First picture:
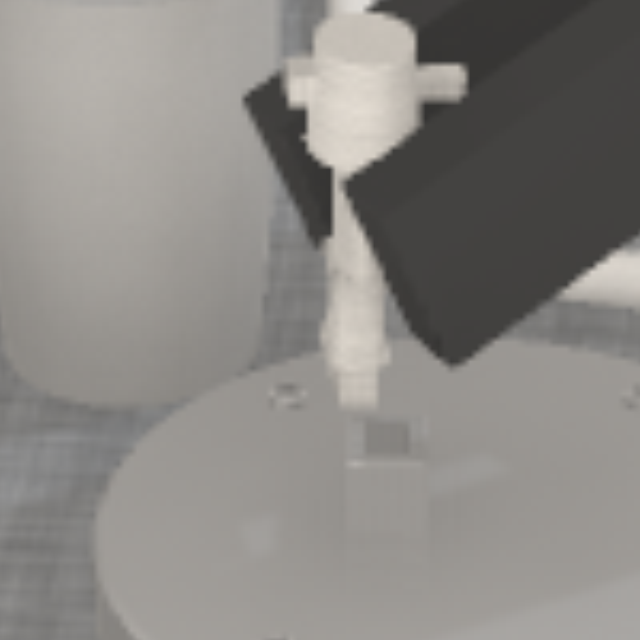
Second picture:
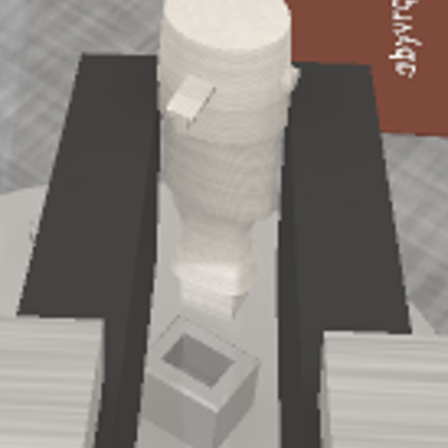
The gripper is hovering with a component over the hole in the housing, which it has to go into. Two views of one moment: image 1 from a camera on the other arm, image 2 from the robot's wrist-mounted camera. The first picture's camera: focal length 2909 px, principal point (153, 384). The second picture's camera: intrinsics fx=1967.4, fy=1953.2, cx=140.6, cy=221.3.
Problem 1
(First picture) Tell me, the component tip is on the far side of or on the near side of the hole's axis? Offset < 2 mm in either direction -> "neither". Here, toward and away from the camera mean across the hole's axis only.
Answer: neither

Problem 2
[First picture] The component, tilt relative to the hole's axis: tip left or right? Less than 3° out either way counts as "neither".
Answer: neither

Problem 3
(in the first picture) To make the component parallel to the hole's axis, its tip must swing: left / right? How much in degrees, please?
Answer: 1.2° right

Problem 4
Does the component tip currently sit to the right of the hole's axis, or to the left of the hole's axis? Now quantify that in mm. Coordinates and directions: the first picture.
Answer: 3.3 mm left

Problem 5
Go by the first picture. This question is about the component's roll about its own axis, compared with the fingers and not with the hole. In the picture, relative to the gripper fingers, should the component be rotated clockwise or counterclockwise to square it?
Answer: It should be rotated counterclockwise.

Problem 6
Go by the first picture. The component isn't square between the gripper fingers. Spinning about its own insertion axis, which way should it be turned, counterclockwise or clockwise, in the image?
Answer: counterclockwise
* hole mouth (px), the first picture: (386, 438)
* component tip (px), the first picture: (353, 391)
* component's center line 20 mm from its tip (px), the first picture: (359, 213)
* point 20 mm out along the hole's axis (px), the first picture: (389, 258)
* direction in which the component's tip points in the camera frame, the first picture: [0.01, 0.83, 0.55]
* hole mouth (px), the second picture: (198, 360)
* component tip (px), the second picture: (214, 299)
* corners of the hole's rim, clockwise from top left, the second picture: (184, 332), (234, 361), (211, 388), (161, 359)
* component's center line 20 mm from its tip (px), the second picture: (220, 160)
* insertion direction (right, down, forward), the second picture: [-0.06, 0.65, 0.76]
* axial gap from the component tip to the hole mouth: 5.8 mm
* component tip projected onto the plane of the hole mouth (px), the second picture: (209, 335)
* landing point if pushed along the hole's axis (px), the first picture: (353, 442)

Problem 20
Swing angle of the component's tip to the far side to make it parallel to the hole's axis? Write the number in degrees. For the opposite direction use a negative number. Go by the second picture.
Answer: 0.3
